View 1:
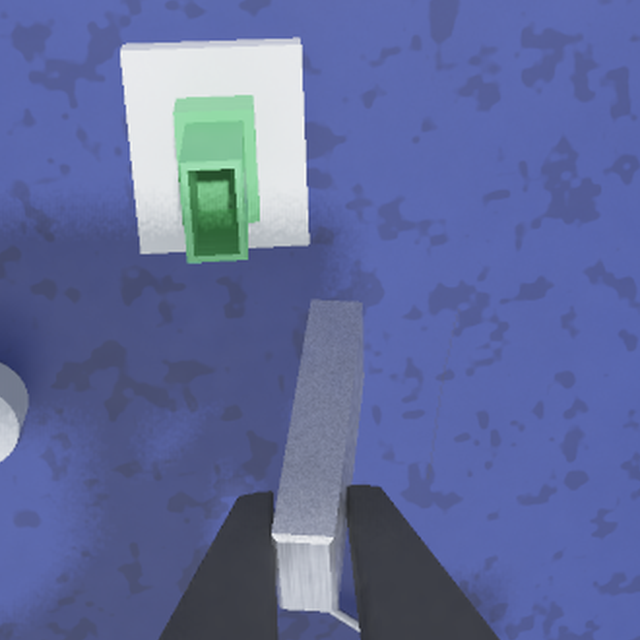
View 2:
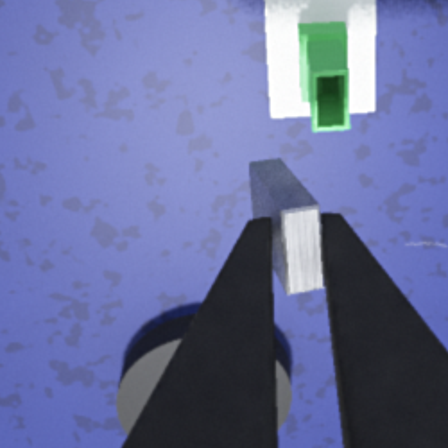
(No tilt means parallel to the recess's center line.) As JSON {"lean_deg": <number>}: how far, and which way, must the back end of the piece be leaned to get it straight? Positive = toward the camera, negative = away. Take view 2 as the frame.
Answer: {"lean_deg": -17.4}
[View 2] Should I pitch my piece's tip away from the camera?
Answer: No.
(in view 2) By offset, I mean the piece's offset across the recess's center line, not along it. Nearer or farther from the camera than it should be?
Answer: nearer
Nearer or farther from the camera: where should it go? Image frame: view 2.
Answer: farther
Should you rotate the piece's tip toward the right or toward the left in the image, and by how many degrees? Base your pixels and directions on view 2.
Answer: Toward the right, 11.2°
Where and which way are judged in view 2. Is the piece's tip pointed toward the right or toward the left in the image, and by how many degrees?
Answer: Toward the left, 11.2°
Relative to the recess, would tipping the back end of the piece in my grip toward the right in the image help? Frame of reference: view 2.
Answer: No
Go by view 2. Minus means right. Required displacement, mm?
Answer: -17.3 mm
